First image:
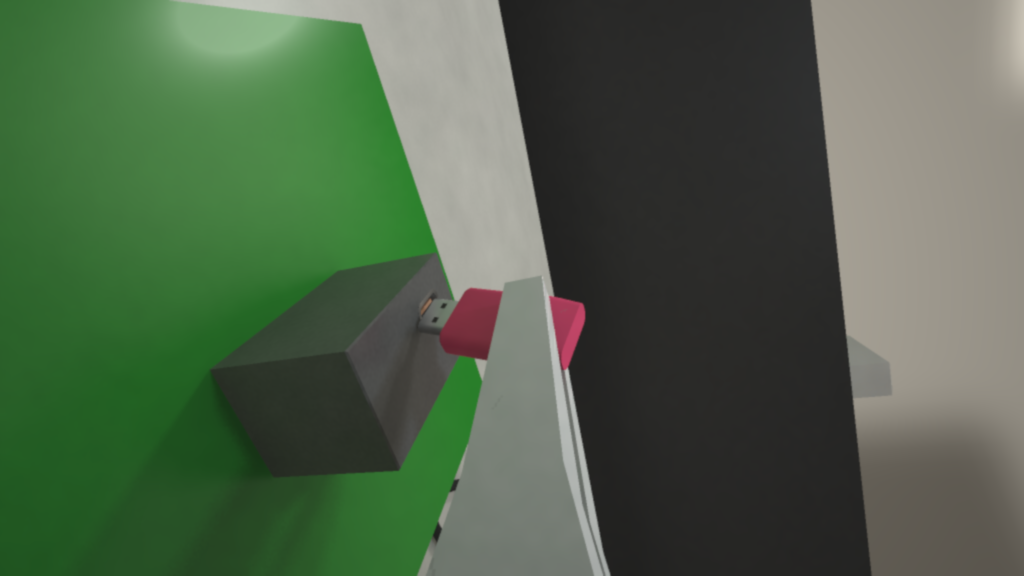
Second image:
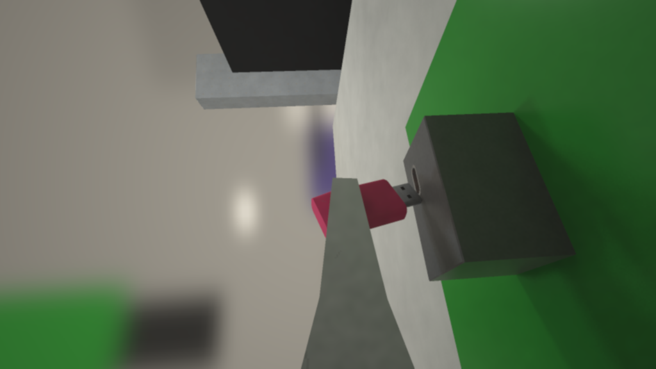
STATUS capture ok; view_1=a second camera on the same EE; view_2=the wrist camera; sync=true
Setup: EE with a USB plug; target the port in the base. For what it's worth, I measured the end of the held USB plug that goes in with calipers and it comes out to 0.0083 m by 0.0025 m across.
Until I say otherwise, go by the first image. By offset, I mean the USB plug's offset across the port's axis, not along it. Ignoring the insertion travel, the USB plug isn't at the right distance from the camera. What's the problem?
It's too close to the camera.

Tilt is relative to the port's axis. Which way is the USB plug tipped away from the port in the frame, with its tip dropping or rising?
rising

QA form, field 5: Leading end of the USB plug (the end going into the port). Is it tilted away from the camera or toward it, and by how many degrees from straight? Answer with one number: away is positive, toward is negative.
10°

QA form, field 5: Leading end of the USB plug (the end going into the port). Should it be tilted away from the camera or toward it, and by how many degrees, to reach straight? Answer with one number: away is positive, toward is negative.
-10°

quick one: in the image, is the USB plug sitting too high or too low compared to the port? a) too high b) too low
b

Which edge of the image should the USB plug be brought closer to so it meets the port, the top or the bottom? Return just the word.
top

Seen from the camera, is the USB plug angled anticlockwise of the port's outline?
Yes
